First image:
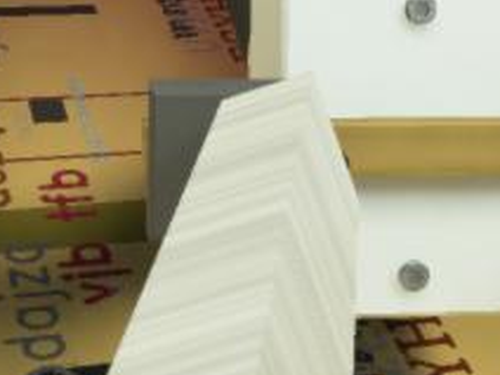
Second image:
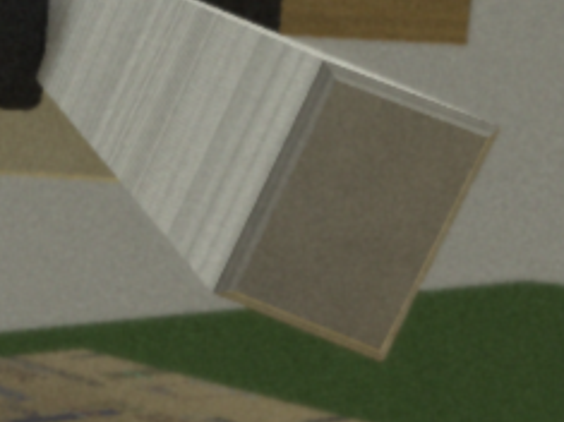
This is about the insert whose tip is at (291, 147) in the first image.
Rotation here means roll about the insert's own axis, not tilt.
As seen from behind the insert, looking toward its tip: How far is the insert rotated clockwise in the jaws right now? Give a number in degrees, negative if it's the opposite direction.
-19
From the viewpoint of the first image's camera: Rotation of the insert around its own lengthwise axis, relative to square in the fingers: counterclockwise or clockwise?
counterclockwise
